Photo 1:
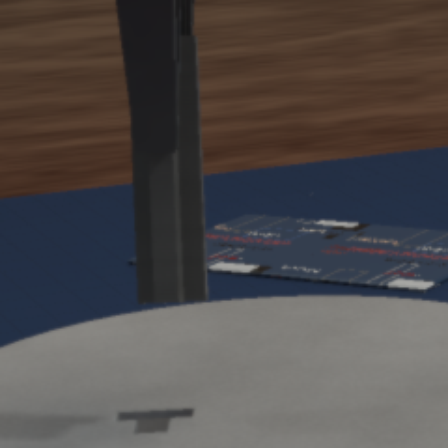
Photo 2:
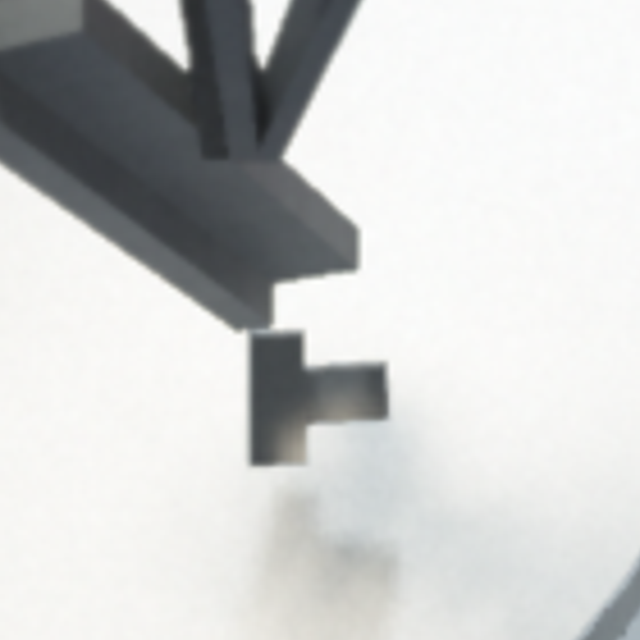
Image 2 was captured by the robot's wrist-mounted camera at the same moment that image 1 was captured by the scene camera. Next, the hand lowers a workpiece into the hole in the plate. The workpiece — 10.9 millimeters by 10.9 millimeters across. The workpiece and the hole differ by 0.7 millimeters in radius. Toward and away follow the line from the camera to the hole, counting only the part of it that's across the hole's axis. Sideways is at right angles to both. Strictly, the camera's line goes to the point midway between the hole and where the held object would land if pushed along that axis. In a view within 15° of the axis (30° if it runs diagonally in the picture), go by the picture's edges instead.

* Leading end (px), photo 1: (170, 302)
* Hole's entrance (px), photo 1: (152, 420)
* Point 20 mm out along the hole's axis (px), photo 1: (144, 303)
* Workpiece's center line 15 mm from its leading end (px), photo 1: (166, 209)
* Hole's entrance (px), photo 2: (317, 394)
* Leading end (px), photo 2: (298, 260)
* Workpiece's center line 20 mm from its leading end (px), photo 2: (181, 163)
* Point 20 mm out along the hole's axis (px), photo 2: (276, 314)
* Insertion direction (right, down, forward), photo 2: [0.16, 0.29, 0.94]
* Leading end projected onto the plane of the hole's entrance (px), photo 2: (337, 346)
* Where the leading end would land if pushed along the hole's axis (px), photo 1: (178, 422)

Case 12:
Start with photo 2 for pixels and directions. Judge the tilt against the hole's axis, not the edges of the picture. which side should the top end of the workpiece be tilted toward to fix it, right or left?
right

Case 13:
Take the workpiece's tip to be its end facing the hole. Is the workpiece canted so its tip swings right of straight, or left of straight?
Right

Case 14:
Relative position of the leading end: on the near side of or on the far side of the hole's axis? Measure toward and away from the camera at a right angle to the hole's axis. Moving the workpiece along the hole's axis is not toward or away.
Far side

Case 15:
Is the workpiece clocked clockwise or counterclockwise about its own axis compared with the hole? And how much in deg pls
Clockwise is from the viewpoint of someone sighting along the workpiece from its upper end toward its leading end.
1° clockwise
